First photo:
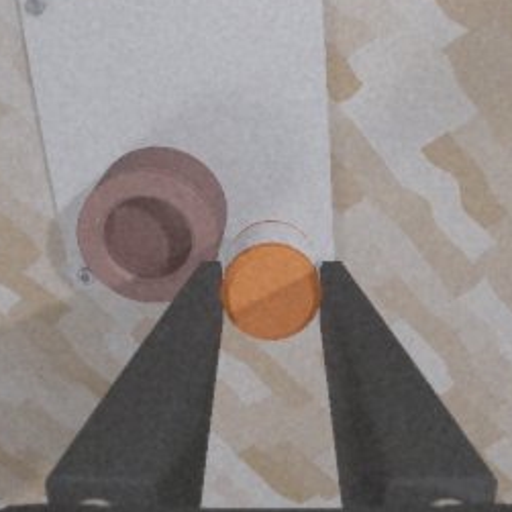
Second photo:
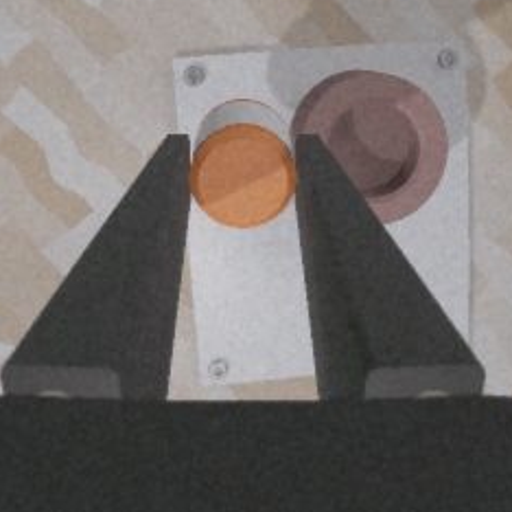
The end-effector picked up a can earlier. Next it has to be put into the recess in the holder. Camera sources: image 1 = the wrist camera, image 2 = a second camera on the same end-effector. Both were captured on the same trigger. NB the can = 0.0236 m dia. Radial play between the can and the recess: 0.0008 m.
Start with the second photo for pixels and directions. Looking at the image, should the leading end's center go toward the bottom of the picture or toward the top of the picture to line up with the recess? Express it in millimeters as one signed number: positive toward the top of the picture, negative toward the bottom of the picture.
-2.9
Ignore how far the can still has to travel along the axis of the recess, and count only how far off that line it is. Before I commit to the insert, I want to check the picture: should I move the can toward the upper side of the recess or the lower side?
Move it toward the lower side in the picture.
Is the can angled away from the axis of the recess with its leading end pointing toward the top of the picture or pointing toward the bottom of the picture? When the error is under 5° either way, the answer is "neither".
up
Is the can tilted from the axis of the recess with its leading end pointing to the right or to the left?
right
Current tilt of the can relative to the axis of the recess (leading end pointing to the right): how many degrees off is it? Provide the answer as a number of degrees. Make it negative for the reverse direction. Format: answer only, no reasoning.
4
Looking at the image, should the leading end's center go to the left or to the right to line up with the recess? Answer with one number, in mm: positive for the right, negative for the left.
34.8
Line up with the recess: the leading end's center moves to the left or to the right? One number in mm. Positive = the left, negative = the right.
-34.8
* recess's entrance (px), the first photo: x=146, y=241
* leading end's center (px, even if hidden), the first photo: x=271, y=261
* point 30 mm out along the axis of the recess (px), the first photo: x=120, y=297
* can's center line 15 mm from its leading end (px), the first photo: x=271, y=279
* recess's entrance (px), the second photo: x=375, y=150
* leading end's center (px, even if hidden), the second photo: x=242, y=142
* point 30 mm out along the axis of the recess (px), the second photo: x=405, y=169
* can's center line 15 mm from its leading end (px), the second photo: x=242, y=162
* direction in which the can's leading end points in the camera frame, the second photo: [0.00, -0.34, 0.94]
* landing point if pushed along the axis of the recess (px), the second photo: x=241, y=140
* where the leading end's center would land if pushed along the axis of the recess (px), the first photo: x=272, y=254
